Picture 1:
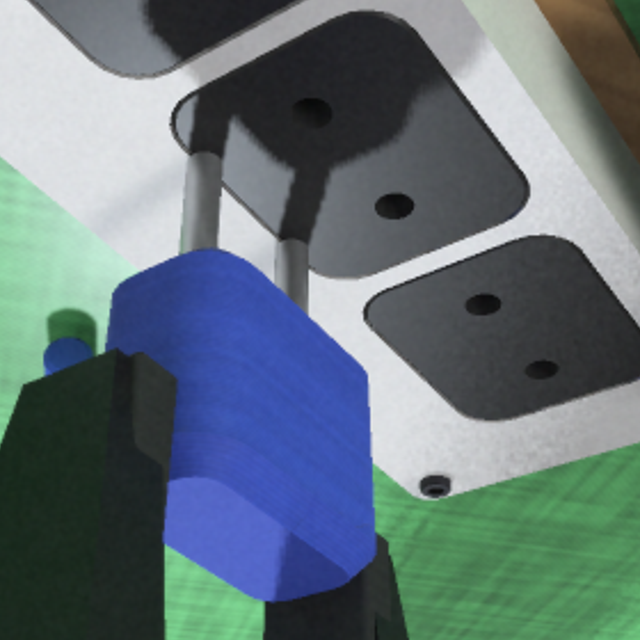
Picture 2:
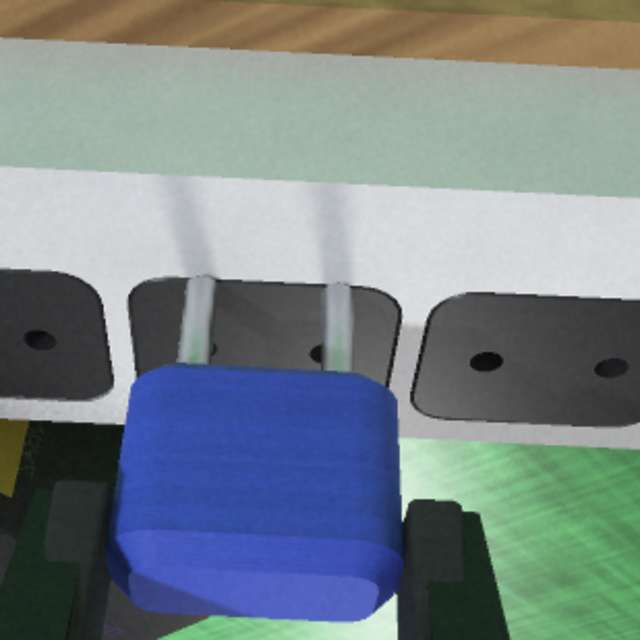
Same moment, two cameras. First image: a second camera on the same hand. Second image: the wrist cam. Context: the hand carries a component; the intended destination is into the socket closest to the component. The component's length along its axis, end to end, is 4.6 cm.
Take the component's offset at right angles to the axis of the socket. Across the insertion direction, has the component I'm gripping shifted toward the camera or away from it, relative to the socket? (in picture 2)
It has shifted toward the camera.
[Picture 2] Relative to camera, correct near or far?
Far
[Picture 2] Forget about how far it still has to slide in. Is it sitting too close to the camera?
Yes
